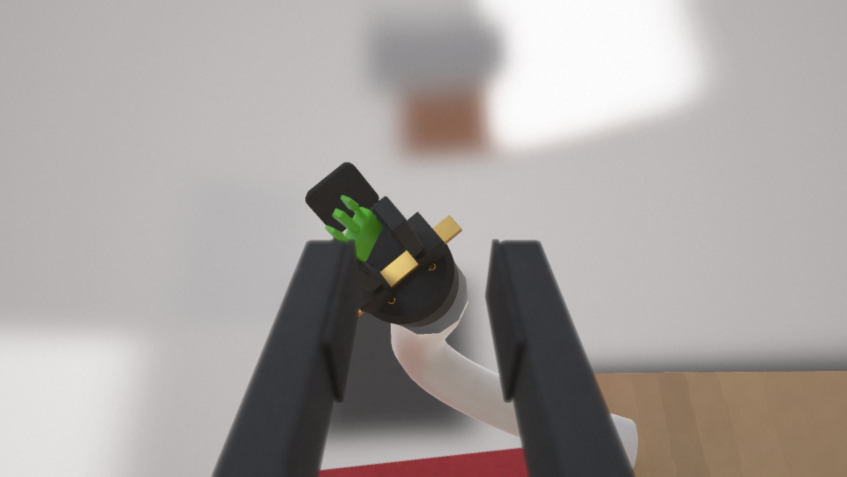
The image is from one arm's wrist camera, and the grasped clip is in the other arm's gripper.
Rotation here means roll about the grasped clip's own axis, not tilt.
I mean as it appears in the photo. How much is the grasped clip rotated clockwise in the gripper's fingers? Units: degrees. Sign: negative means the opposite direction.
-26

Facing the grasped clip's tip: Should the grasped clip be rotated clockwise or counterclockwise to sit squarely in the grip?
Clockwise

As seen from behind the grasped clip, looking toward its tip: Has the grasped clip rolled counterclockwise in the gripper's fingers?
No
